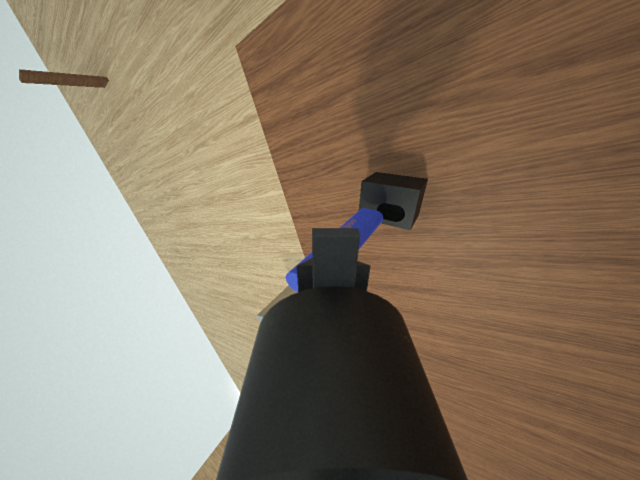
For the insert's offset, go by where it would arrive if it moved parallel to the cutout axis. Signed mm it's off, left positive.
13.5 mm
